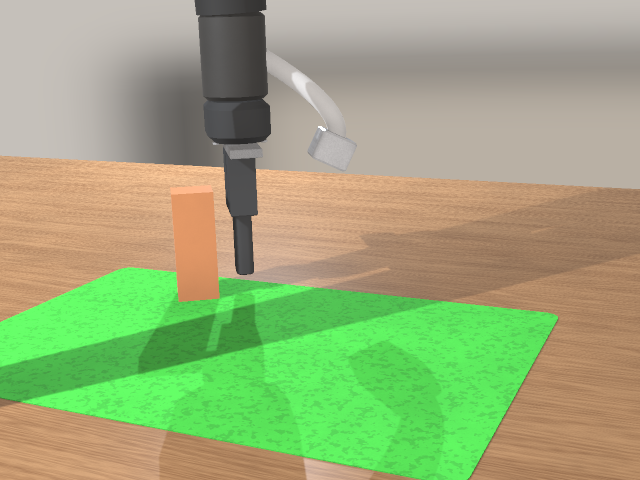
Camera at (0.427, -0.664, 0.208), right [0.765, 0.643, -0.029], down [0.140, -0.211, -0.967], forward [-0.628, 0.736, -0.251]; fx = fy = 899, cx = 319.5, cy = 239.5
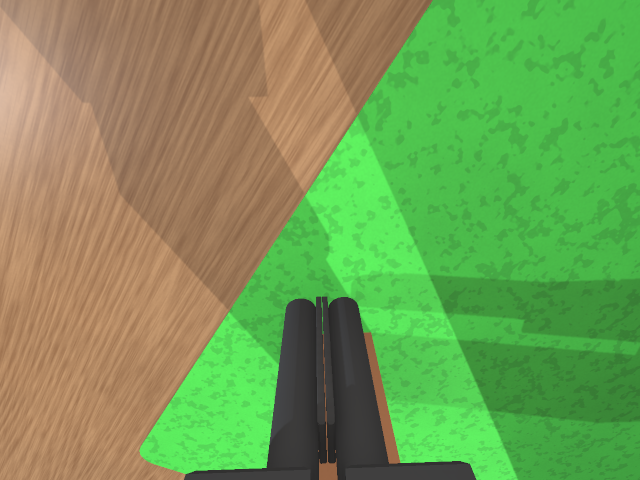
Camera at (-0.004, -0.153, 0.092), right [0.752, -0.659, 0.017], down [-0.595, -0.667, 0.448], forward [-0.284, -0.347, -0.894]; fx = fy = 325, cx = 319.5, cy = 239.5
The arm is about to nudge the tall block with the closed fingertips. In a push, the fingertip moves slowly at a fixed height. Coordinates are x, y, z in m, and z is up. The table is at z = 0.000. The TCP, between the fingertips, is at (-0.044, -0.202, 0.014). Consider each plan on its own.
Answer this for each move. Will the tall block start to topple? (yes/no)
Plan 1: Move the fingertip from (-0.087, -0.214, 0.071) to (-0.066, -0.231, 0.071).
yes
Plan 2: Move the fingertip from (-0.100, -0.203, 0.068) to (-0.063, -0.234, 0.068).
yes
